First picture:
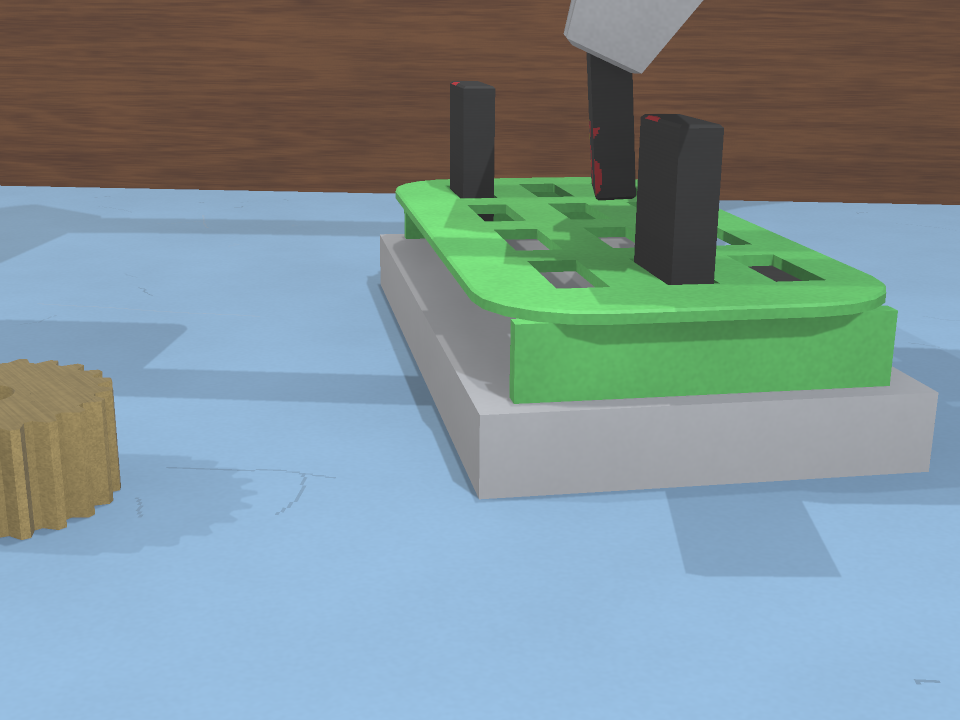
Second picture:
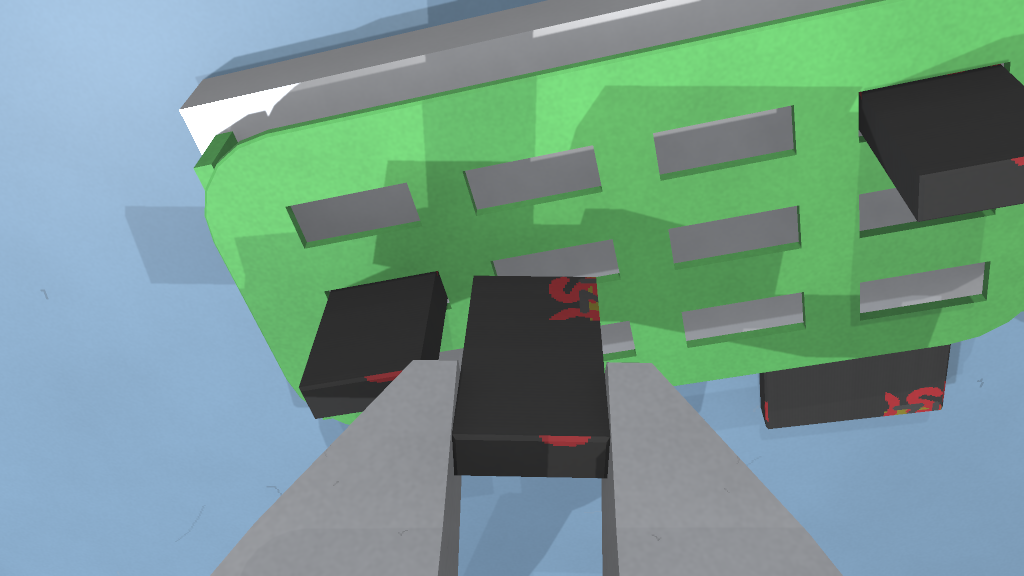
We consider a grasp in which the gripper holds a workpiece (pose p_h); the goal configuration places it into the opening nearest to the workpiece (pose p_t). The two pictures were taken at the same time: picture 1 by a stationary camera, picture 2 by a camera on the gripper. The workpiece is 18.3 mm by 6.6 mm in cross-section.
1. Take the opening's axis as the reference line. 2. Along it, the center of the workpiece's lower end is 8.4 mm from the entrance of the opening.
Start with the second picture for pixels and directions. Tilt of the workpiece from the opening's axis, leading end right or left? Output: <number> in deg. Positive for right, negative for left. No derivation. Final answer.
0
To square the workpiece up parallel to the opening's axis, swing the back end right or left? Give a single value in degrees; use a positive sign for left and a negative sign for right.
0
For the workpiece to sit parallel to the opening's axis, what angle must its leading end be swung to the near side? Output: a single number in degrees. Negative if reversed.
4
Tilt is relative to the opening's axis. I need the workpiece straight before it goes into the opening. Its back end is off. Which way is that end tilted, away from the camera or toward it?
Toward the camera.
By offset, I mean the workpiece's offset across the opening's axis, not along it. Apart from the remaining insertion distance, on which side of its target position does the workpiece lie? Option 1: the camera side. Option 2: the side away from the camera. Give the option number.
1
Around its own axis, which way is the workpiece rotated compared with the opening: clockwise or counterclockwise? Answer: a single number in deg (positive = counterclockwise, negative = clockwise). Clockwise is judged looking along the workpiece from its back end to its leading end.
-13
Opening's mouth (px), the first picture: (619, 236)
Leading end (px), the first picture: (612, 191)
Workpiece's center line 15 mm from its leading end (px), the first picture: (609, 102)
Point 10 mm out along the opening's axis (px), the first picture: (622, 179)
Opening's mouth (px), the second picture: (555, 270)
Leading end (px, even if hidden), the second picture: (534, 293)
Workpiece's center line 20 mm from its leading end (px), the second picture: (532, 375)
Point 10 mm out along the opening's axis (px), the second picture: (556, 308)
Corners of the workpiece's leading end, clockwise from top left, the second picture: (476, 276), (592, 277), (591, 309), (478, 307)
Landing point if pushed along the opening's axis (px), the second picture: (535, 261)
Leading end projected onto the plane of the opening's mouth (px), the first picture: (610, 240)
